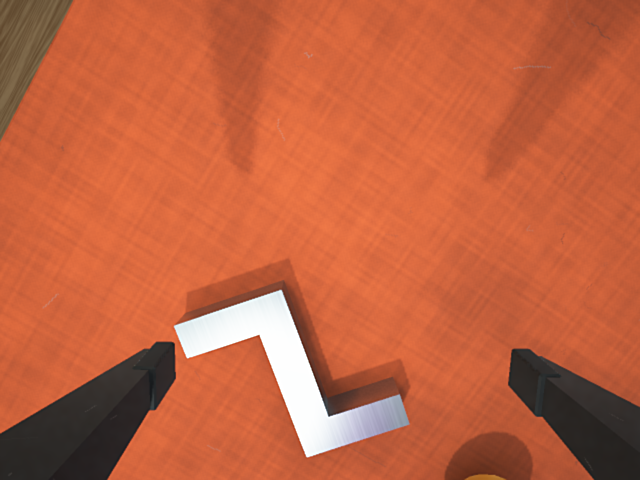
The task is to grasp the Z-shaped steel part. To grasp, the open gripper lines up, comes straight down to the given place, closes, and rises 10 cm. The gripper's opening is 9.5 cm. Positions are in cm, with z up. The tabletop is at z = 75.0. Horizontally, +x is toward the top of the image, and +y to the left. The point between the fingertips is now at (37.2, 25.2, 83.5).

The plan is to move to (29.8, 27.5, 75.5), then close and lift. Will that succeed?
No
